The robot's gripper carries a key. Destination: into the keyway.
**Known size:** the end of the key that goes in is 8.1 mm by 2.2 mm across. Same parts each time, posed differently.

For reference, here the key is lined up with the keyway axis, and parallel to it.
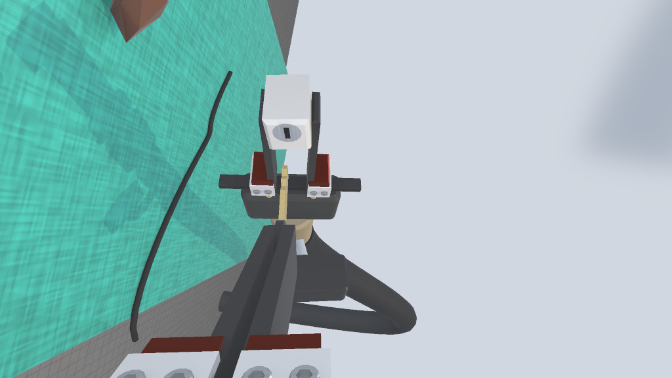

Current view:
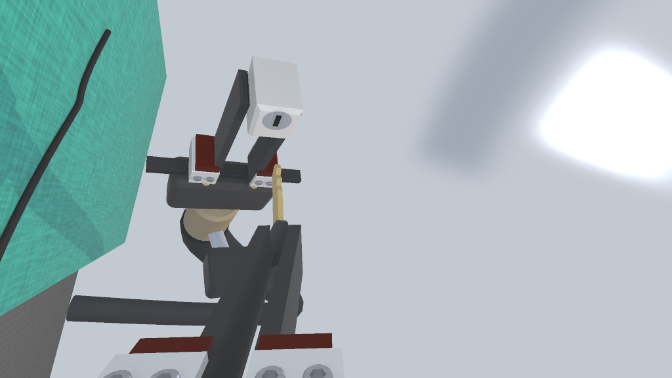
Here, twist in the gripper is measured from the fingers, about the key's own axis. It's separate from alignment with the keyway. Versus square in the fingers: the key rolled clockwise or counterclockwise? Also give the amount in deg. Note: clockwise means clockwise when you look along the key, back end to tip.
24 degrees clockwise
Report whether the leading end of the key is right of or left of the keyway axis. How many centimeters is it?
0.24 cm left
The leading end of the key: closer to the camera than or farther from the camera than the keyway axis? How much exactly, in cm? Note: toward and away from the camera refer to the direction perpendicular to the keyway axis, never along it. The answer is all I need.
0.38 cm farther
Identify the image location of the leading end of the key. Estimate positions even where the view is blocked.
(276, 165)

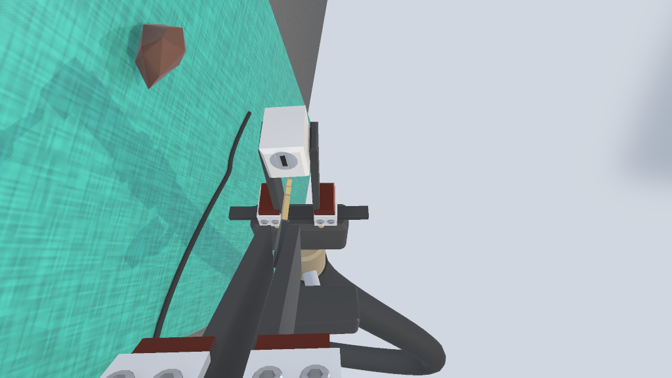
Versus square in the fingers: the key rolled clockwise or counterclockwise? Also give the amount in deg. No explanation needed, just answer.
16 degrees clockwise
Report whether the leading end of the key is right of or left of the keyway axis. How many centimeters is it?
0.35 cm right
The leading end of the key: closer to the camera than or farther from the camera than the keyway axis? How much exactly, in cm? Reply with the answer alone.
0.10 cm closer
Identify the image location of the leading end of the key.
(289, 179)

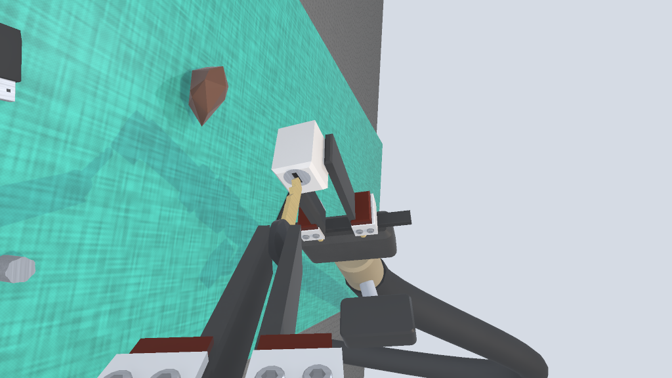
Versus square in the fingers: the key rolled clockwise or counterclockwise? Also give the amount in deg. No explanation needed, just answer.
22 degrees counterclockwise
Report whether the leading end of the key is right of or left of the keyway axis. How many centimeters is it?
0.02 cm right
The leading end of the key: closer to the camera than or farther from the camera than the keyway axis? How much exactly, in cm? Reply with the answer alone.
0.78 cm closer
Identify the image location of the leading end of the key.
(297, 179)

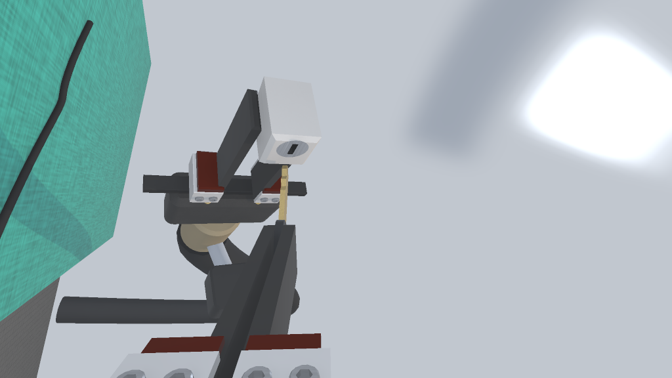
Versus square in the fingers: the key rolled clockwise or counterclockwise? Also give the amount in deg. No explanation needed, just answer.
0 degrees
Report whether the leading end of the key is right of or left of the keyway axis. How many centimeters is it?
0.44 cm left
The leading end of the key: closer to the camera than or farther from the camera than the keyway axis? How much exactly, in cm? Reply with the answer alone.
1.13 cm farther
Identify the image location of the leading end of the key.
(285, 166)

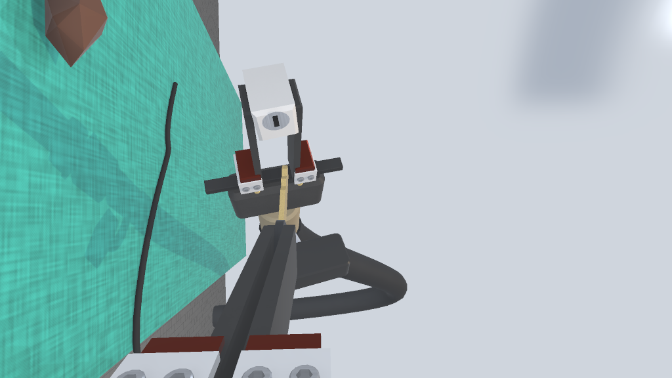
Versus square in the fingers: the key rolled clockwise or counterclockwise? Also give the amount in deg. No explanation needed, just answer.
0 degrees
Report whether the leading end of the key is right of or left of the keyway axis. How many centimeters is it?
0.08 cm left
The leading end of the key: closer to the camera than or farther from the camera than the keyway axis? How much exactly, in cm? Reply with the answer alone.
0.37 cm closer
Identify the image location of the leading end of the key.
(285, 166)

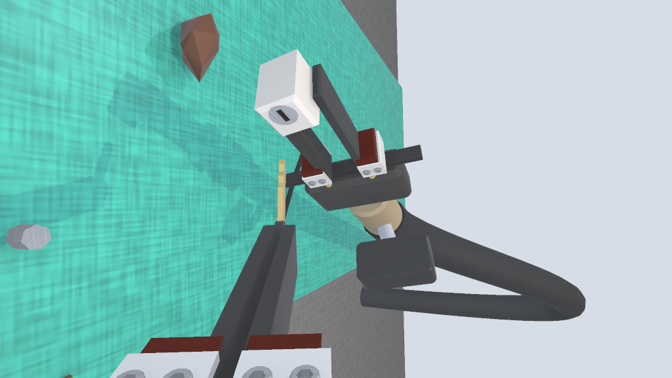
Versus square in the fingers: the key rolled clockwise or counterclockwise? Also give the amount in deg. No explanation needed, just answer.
0 degrees
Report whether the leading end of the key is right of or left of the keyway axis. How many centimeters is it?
0.10 cm right
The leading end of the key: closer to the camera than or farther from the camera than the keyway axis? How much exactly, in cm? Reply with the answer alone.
0.15 cm farther
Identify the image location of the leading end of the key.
(282, 160)

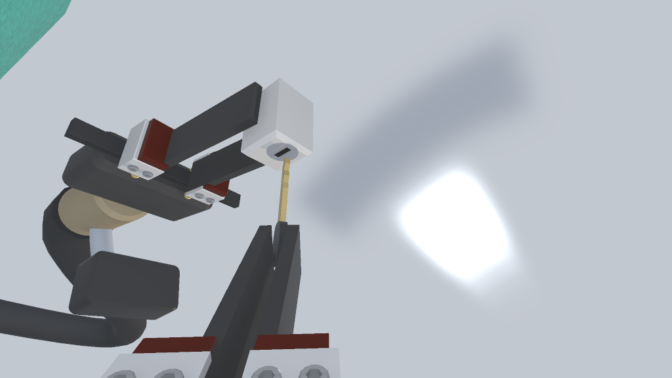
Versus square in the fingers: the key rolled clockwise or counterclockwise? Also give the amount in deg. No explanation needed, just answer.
16 degrees clockwise
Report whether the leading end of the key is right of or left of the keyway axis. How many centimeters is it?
0.21 cm right
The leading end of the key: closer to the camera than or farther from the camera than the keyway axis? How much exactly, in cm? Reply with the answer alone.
0.04 cm farther
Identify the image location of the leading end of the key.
(287, 159)
